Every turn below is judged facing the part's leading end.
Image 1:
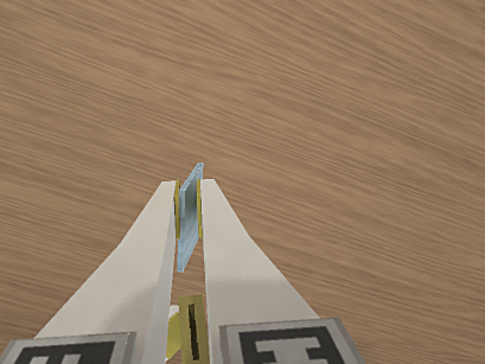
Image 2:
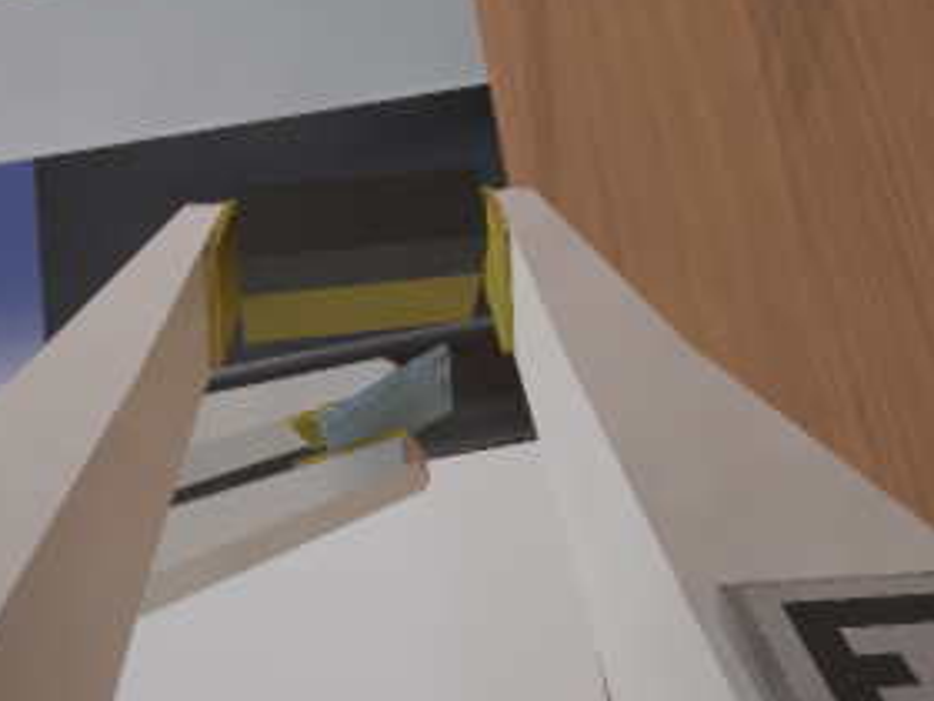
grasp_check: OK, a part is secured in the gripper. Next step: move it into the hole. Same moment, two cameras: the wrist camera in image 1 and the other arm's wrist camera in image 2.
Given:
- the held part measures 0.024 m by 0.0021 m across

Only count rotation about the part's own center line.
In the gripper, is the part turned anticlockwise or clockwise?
anticlockwise

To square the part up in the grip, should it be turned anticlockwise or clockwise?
clockwise
